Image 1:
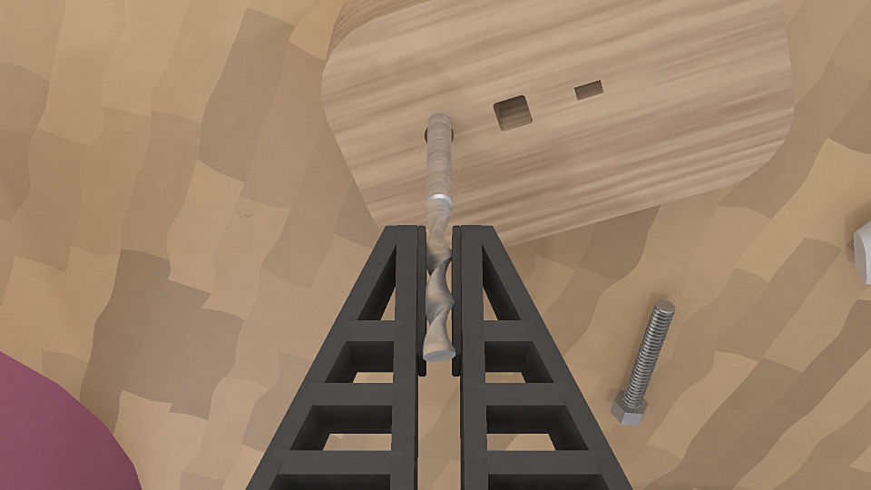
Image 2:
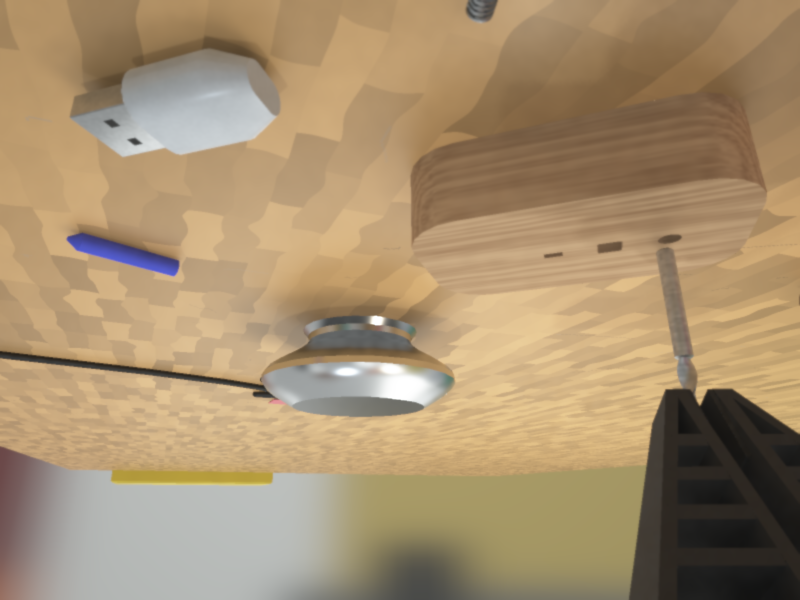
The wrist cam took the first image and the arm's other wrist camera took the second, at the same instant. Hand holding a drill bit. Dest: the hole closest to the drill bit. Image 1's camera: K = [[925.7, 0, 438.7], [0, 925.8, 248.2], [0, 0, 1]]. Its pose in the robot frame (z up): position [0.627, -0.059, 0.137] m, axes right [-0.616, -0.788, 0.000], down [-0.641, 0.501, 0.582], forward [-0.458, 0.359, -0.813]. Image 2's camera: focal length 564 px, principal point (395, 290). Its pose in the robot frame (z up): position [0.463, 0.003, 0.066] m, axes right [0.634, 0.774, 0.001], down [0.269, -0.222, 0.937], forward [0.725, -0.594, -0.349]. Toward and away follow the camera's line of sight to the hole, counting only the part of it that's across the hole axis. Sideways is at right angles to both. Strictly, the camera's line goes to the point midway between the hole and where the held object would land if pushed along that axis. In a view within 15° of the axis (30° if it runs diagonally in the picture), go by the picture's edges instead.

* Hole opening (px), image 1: (439, 135)
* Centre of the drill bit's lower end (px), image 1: (439, 122)
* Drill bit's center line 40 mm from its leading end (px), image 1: (439, 296)
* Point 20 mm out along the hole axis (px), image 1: (439, 210)
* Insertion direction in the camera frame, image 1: [0.00, -0.58, 0.81]
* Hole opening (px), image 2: (669, 239)
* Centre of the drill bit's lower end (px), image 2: (664, 250)
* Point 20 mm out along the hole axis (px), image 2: (688, 336)
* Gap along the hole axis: 1.1 mm
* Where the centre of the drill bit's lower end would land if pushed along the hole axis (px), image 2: (663, 245)
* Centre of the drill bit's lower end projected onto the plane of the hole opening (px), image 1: (439, 118)
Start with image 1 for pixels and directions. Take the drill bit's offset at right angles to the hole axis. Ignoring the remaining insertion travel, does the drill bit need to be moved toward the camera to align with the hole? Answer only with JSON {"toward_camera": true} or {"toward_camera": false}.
{"toward_camera": false}
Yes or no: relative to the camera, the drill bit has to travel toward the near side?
No
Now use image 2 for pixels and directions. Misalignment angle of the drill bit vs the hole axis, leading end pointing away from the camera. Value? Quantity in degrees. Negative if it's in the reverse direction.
0
